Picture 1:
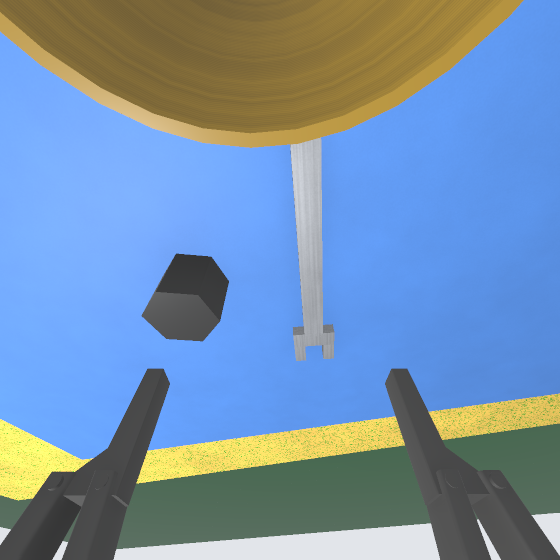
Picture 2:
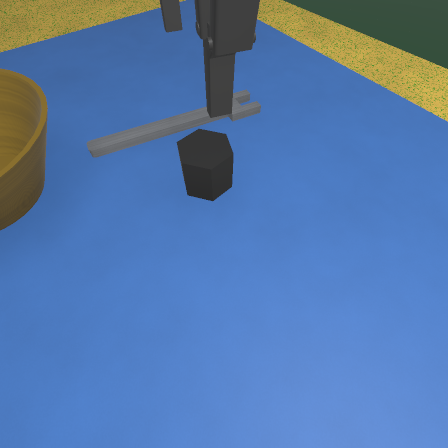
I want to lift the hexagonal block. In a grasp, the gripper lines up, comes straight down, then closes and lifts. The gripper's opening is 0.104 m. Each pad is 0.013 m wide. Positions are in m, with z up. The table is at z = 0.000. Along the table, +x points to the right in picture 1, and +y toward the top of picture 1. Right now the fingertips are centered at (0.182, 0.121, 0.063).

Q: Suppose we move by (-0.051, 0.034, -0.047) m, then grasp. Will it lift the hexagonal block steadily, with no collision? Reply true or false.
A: false
